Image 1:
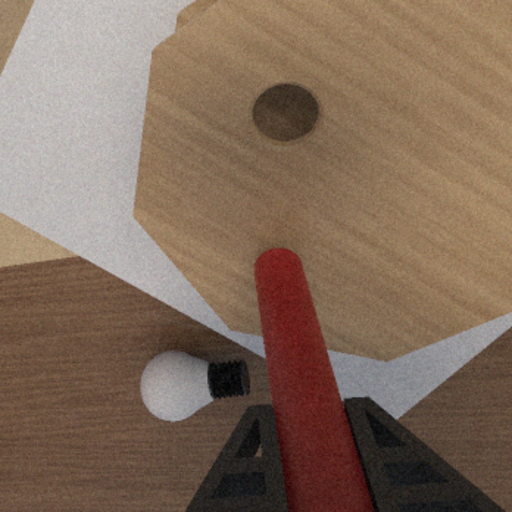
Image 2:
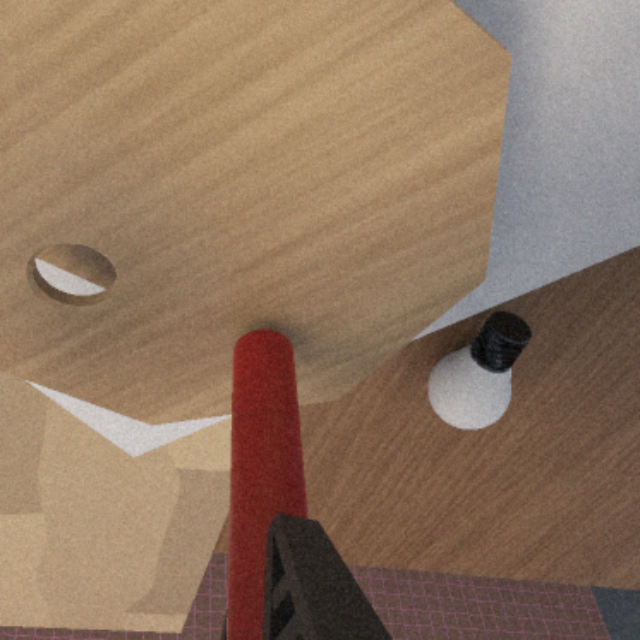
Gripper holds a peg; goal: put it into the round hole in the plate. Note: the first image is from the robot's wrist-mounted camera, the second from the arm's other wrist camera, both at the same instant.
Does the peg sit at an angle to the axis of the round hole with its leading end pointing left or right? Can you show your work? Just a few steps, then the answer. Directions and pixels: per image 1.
Leading end at (277, 269)
50 mm back along its center line: (313, 436)
If it were straight, that would be at (280, 453)
The difference has a component of 33.8 px right
At about 6.22 px/mm, that's 33.8 / 6.22 = 5.4 mm
Its tail end leans asin(5.4 / 50) = 6° that way, so its leading end points left
Answer: left
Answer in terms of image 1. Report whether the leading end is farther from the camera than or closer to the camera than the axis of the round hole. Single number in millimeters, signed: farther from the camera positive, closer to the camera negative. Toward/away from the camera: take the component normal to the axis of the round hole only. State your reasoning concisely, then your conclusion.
Image 1: leading end at (277, 269), round hole at (285, 117)
Image 2: leading end at (263, 353), round hole at (74, 279)
Let g be the gap along the axis, d the offset away from image 1's camera, and s the offset to the right in image 1
s ≈ -2.8 mm
In image 1 it looks 36.6 mm out along the axis: 0.37 g + 0.93 d + 0.03 s = 36.6
In image 2 it looks 5.9 mm out along the axis: 0.68 g + 0.03 d - 0.74 s = 5.9
Solving: g = 4.0 mm, d = 37.9 mm
Answer: 37.9
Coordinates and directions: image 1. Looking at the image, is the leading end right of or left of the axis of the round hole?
left
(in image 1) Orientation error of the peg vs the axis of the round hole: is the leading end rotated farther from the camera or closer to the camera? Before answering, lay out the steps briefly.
Leading end at (277, 269)
50 mm back along its center line: (313, 436)
If it were straight, that would be at (280, 453)
The difference has a component of 16.2 px closer to the camera
At about 4.18 px/mm, that's 16.2 / 4.18 = 3.9 mm
Its tail end leans asin(3.9 / 50) = 4° that way, so its leading end points farther from the camera
Answer: farther
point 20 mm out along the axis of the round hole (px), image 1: (287, 157)
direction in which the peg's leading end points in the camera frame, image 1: [0.02, -0.36, 0.93]
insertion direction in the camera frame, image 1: [0.12, -0.44, 0.89]
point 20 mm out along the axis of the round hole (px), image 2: (56, 362)
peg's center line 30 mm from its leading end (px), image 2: (267, 474)
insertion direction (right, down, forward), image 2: [-0.05, -0.72, 0.69]
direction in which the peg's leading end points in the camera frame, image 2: [-0.01, -0.63, 0.78]
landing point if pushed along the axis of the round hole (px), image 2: (262, 337)
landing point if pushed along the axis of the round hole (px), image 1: (277, 258)
